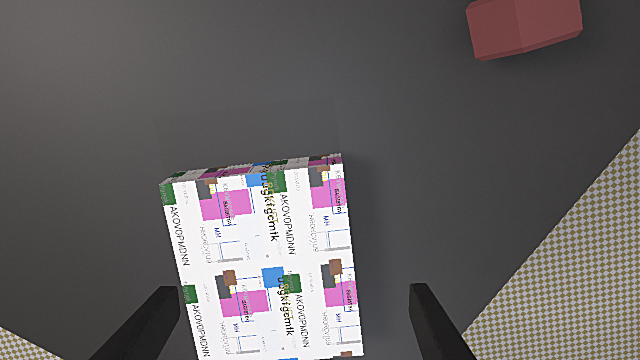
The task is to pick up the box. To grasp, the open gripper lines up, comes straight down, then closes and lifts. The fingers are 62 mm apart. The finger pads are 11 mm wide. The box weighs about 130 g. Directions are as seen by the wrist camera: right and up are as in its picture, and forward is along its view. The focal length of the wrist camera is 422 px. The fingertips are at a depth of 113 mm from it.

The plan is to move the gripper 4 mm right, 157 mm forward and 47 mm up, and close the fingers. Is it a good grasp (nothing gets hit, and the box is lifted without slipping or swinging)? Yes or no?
No
